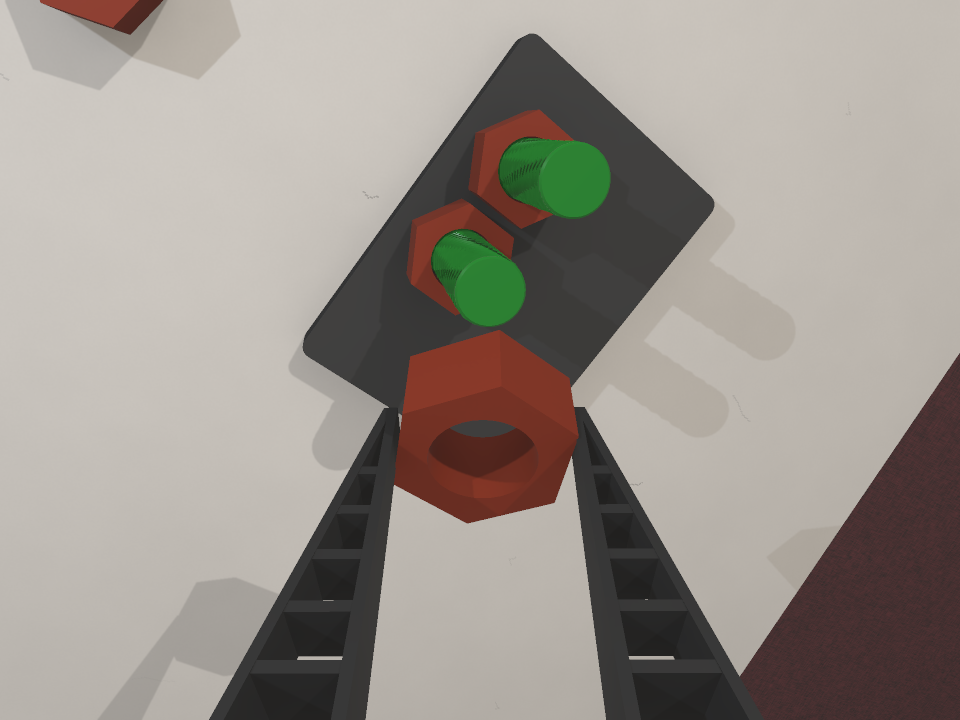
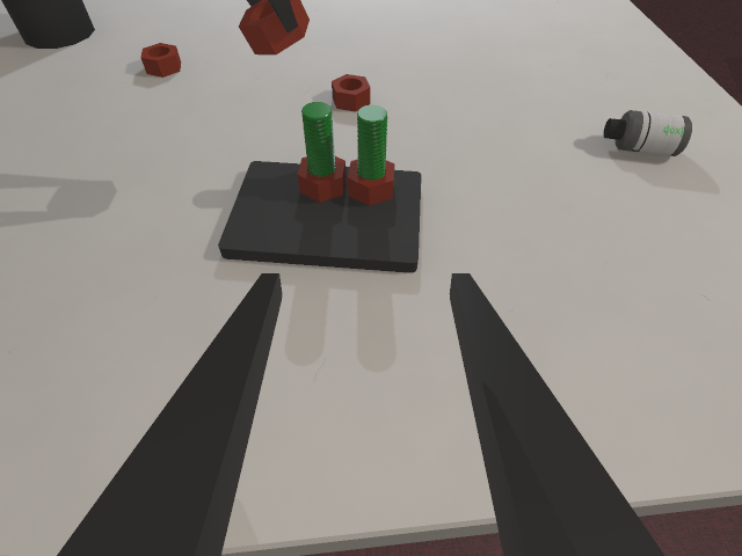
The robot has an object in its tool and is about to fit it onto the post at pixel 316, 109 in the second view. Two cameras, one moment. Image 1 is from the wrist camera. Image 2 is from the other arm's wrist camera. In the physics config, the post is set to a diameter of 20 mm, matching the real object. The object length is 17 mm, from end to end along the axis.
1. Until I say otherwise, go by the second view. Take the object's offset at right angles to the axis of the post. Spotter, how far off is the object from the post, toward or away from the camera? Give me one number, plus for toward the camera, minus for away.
-4.7 mm
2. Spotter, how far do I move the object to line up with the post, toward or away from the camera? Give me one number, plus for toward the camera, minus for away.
+4.7 mm
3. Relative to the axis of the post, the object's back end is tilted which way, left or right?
left
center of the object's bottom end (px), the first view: [482, 401]
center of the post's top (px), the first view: [491, 292]
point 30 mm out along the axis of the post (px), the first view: [518, 323]
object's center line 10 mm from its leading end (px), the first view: [482, 434]
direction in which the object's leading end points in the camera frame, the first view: [0.00, -0.61, 0.79]
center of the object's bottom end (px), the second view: [282, 37]
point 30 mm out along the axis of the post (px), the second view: [312, 63]
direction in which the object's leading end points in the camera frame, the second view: [0.36, 0.56, 0.75]
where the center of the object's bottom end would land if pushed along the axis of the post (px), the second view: [291, 107]
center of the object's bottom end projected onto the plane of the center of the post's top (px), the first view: [451, 339]
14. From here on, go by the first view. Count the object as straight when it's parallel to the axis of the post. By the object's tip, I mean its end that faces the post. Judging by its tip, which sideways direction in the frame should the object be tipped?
Left
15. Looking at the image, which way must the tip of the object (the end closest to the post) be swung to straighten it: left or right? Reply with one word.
left
